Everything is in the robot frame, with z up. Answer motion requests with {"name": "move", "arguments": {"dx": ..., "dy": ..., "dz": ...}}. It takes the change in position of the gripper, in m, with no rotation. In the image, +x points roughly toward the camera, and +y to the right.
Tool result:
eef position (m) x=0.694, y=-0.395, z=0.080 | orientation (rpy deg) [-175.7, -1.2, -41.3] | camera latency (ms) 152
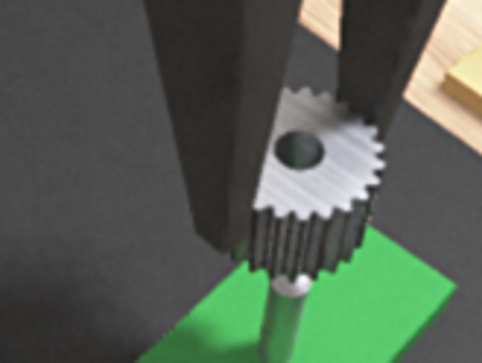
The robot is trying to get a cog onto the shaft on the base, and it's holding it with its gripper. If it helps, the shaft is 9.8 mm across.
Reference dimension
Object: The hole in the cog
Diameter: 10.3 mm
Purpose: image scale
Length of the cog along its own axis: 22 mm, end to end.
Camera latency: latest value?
152 ms

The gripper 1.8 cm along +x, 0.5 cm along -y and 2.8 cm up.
{"name": "move", "arguments": {"dx": 0.018, "dy": -0.005, "dz": 0.028}}
